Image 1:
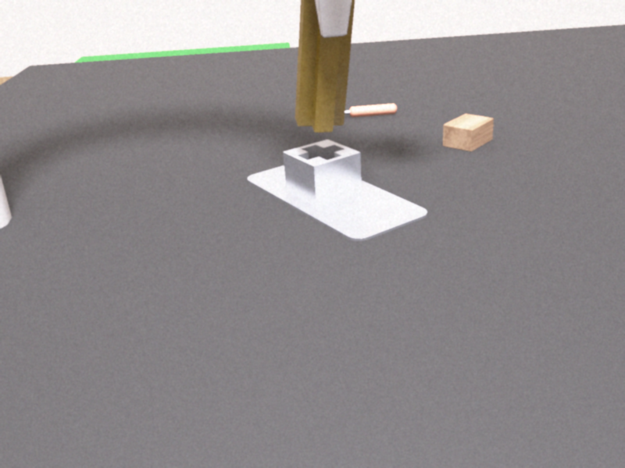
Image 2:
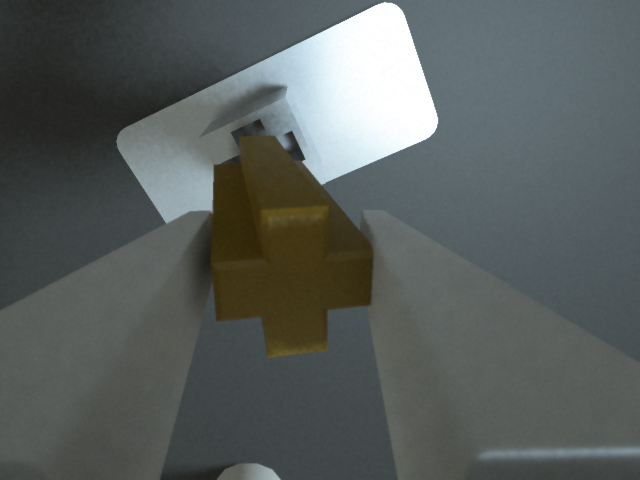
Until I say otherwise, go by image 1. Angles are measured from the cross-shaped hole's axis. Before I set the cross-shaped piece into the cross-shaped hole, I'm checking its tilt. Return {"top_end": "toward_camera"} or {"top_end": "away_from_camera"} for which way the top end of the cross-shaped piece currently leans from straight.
{"top_end": "toward_camera"}
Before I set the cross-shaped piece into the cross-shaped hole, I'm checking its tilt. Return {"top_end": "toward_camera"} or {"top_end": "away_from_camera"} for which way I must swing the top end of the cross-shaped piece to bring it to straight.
{"top_end": "away_from_camera"}
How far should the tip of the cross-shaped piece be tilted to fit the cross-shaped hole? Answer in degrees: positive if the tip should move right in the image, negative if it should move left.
+7°
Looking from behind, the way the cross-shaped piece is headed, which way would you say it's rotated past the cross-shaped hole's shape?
Clockwise.
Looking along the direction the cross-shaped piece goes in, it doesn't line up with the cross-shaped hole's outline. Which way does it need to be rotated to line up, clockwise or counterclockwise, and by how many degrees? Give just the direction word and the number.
counterclockwise 25
